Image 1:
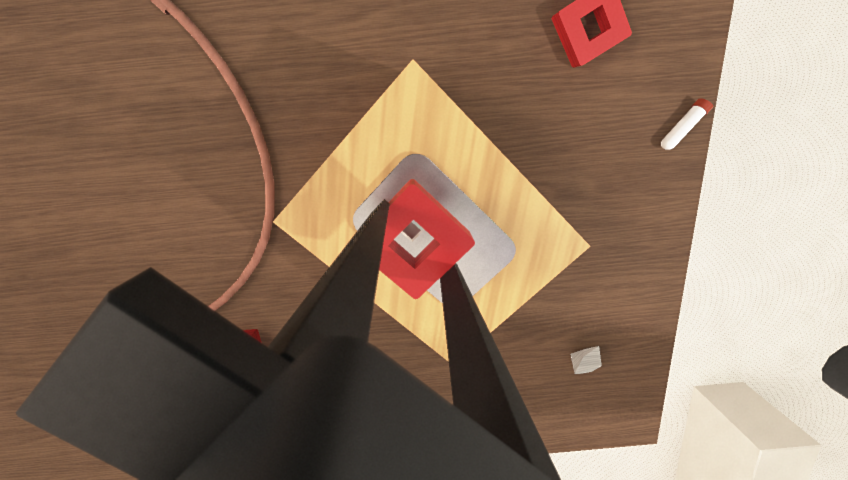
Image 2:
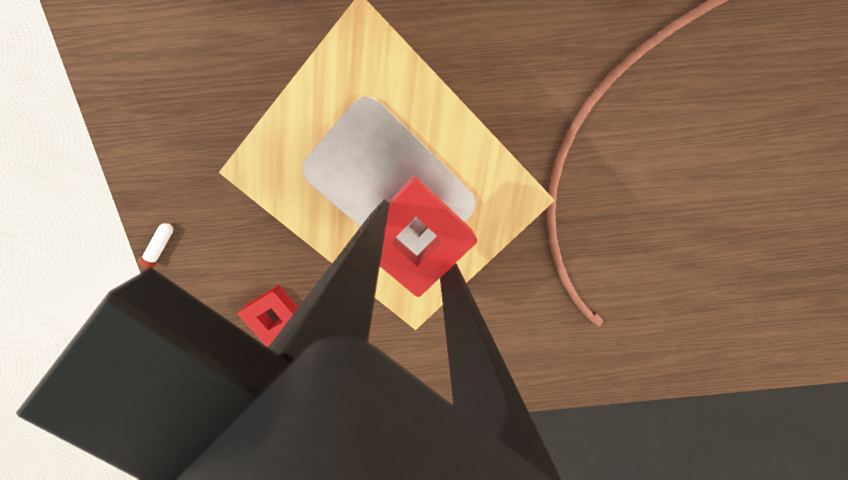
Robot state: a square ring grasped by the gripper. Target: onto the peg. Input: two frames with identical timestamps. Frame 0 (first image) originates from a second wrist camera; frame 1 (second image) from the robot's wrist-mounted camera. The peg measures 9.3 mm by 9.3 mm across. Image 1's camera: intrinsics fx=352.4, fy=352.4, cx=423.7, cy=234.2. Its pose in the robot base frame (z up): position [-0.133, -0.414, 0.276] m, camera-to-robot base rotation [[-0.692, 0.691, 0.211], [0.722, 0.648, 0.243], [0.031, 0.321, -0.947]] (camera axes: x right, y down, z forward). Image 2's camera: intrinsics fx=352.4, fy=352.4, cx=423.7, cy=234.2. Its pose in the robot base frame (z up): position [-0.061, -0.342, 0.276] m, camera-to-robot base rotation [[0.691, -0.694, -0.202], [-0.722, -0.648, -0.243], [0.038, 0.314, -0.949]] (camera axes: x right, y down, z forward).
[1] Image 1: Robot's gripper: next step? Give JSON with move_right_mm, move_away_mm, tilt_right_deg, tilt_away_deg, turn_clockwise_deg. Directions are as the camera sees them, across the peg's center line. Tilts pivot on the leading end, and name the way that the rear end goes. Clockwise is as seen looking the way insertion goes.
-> {"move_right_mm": -1.2, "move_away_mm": 0.7, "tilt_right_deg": 0, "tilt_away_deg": 0, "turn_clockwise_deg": 0}
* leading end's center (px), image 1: (414, 235)
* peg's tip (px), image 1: (411, 230)
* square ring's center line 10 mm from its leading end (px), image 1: (414, 242)
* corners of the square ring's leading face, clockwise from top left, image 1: (412, 177), (471, 233), (415, 287), (355, 236)
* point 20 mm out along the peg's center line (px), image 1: (411, 244)
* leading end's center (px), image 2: (416, 232)
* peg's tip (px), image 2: (418, 225)
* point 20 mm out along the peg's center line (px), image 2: (419, 239)
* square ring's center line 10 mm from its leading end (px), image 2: (416, 240)
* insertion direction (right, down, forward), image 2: [-0.04, -0.31, 0.95]
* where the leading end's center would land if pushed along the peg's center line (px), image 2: (415, 227)
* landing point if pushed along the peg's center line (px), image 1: (414, 229)
